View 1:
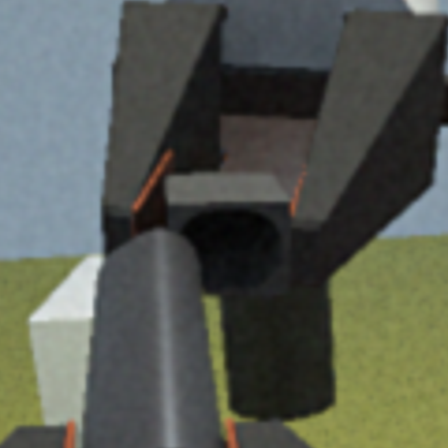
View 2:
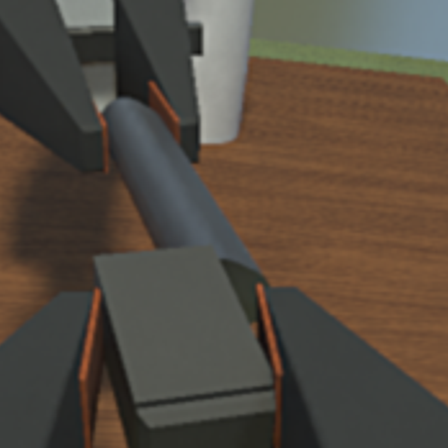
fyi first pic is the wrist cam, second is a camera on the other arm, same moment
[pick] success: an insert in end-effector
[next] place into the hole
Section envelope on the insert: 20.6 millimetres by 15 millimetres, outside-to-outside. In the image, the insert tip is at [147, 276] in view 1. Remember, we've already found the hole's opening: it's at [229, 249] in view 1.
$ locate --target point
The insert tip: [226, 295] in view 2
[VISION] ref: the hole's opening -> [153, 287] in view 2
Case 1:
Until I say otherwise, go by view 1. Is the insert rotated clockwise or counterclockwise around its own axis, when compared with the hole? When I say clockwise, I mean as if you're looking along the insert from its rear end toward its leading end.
Counterclockwise

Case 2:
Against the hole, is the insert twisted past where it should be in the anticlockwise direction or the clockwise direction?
anticlockwise
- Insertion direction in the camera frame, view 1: [-0.02, -0.37, 0.93]
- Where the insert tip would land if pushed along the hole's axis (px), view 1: [147, 275]

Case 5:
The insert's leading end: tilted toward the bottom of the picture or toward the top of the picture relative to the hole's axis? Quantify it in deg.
6 degrees up

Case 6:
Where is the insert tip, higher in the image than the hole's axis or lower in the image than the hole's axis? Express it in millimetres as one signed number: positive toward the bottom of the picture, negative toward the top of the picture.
+5
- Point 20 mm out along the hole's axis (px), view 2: [134, 235]
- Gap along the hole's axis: 1 mm
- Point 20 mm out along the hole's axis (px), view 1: [235, 268]

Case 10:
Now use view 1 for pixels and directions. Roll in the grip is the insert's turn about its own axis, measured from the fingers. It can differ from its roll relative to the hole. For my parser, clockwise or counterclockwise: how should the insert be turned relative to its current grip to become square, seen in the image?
clockwise
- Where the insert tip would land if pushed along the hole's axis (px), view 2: [227, 298]
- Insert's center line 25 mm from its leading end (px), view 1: [148, 317]

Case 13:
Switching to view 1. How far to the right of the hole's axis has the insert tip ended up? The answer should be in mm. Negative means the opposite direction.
-16

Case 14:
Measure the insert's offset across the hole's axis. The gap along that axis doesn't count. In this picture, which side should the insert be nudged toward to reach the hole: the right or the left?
It should be nudged toward the right.

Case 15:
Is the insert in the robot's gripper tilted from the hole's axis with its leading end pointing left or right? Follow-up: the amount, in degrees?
1 degree left

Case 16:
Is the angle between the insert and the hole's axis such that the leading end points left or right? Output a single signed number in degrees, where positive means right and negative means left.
-1
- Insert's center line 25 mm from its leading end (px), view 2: [196, 242]

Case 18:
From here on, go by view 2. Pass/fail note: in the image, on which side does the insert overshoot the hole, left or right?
Right

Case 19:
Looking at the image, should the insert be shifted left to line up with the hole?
Yes
